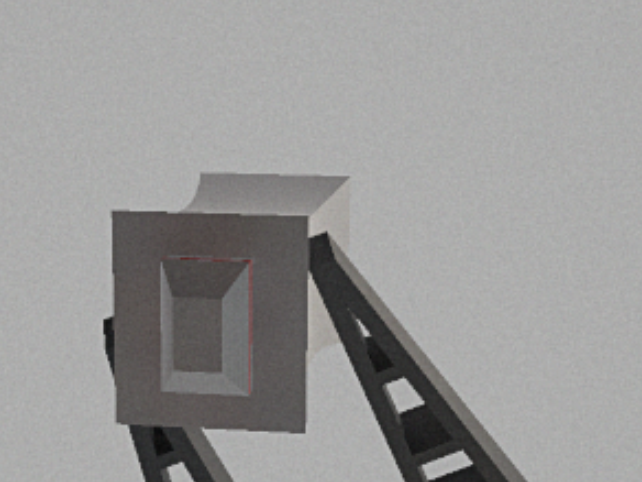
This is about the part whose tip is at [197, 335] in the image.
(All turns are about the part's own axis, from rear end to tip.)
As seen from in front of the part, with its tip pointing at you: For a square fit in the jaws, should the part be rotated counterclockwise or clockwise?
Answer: Counterclockwise
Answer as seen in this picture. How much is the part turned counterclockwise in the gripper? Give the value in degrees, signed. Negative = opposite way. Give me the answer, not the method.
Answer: -23
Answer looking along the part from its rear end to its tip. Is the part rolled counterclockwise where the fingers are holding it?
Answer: Yes
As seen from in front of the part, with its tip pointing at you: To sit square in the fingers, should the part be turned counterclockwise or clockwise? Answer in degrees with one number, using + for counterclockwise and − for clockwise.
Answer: 23
